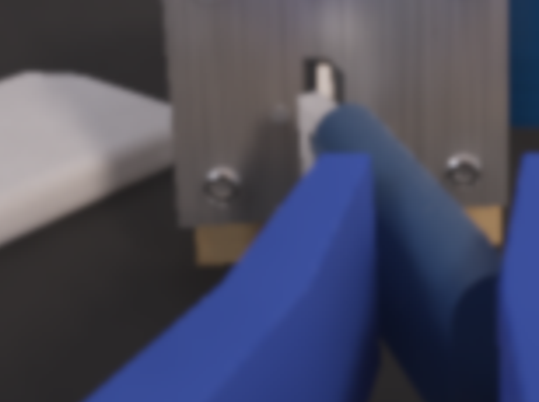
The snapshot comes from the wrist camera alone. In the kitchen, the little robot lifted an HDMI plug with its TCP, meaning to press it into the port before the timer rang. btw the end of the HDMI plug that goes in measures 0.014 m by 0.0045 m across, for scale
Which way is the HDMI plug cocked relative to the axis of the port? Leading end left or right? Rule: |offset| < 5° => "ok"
Left

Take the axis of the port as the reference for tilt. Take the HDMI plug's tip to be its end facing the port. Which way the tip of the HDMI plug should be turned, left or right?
It should be turned to the right.

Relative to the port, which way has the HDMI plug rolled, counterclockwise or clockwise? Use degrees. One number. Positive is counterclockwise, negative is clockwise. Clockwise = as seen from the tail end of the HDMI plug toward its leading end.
1

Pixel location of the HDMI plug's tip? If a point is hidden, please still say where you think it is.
(320, 147)

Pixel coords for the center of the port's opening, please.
(324, 112)

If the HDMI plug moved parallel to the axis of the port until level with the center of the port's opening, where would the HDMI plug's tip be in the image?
(326, 111)

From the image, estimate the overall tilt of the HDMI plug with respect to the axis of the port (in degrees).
22°
